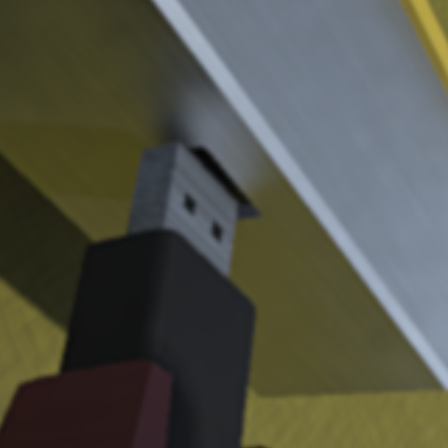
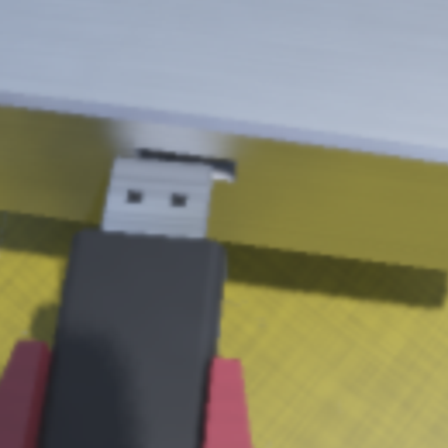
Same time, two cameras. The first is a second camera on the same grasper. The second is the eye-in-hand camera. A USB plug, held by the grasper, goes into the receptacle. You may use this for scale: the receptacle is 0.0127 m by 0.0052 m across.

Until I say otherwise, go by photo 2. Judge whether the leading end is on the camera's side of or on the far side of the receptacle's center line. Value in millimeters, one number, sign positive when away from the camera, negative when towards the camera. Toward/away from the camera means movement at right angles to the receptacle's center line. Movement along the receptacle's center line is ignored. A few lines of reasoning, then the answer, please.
Photo 2: leading end at (163, 170), receptacle at (185, 164)
Photo 1: leading end at (191, 176), receptacle at (214, 185)
Let g be the gap along the axis, d the offset away from photo 2's camera, and s the offset to the right in photo 2
s ≈ -2.5 mm
In photo 2 it looks 1.3 mm out along the axis: 0.88 g + 0.48 d + 0.01 s = 1.3
In photo 1 it looks -2.5 mm across the axis (right is positive): -0.86 d + 0.51 s = -2.5
Solving: g = 0.7 mm, d = 1.4 mm
=> 1.4
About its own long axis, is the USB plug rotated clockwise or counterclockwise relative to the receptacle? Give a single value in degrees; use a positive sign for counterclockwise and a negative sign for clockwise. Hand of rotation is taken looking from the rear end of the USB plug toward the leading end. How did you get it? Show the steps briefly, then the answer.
Across its leading end, its midline runs from (116, 166) to (211, 174)
Matched to the receptacle, that would run from (116, 166) to (211, 174)
So it's rolled about 0°
=> 0
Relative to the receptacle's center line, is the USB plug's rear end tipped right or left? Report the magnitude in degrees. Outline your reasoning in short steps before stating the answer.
Leading end at (163, 170)
30 mm back along its center line: (131, 398)
If it were straight, that would be at (117, 404)
The difference has a component of 12.9 px right
At about 9.11 px/mm, that's 12.9 / 9.11 = 1.4 mm
Its rear end leans asin(1.4 / 30) = 3° that way, so its leading end points left
=> Right, 3°
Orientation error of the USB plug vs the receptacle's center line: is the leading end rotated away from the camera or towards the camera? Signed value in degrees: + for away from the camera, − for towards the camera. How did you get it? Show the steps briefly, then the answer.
Leading end at (163, 170)
30 mm back along its center line: (131, 398)
If it were straight, that would be at (117, 404)
The difference has a component of 6.4 px towards the camera
At about 2.05 px/mm, that's 6.4 / 2.05 = 3.1 mm
Its rear end leans asin(3.1 / 30) = 6° that way, so its leading end points away from the camera
=> 6
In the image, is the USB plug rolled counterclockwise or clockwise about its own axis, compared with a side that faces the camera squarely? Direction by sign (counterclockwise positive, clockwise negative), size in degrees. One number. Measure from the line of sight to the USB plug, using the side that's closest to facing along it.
8
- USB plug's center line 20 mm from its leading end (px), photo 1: (163, 349)
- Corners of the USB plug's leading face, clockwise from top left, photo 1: (141, 148), (179, 139), (238, 202), (203, 210)
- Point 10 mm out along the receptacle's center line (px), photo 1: (191, 264)
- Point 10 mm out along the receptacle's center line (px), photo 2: (171, 237)
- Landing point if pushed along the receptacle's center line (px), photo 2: (164, 165)
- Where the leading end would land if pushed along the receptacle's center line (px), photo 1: (193, 171)
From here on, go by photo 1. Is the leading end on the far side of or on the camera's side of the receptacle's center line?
Camera's side
